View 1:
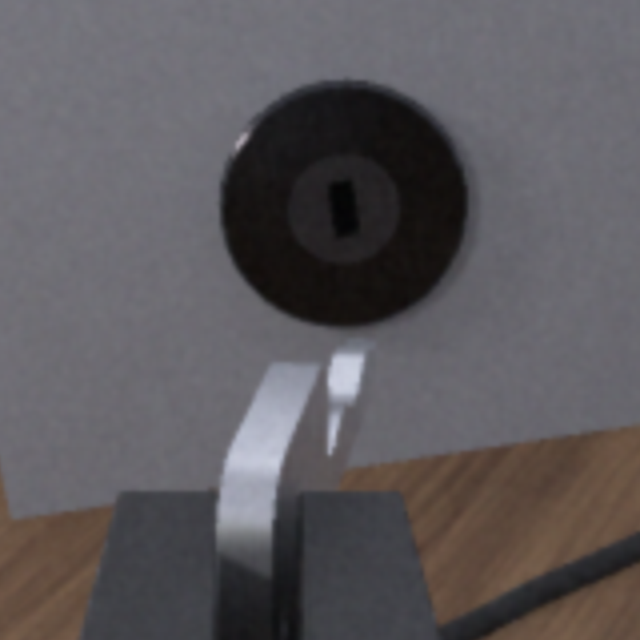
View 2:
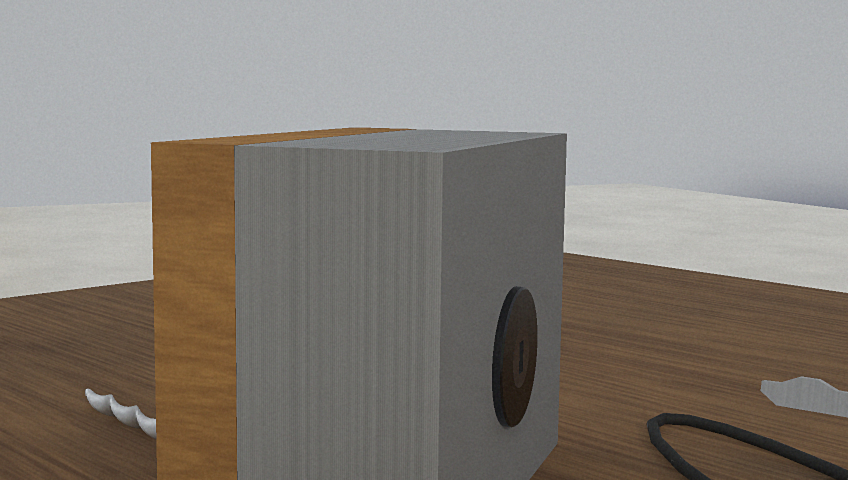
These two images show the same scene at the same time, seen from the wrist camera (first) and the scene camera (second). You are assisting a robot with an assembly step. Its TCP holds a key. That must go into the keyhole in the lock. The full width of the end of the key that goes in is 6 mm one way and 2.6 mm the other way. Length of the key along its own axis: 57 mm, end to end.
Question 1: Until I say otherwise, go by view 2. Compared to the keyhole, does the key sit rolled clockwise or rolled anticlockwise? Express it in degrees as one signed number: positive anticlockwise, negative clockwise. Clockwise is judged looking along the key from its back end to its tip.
-9.2

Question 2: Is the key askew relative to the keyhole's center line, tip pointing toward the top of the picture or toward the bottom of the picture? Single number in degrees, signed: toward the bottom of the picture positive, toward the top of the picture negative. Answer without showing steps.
-3.7

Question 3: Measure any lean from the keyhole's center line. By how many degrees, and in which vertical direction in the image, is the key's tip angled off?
3.7° up

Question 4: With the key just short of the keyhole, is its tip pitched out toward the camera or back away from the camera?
Back away from the camera
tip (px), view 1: (362, 348)
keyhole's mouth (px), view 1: (343, 209)
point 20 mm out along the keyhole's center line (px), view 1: (351, 260)
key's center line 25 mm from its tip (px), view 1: (319, 460)
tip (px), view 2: (762, 385)
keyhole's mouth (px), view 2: (520, 357)
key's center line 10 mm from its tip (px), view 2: (820, 394)
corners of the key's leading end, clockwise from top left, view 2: (761, 380), (765, 380), (763, 389), (760, 390)
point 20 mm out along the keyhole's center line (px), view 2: (624, 366)
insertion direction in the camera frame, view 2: [-0.94, -0.06, 0.33]
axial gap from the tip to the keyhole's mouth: 45.0 mm
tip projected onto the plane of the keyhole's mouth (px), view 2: (520, 362)
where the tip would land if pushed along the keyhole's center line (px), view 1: (344, 218)
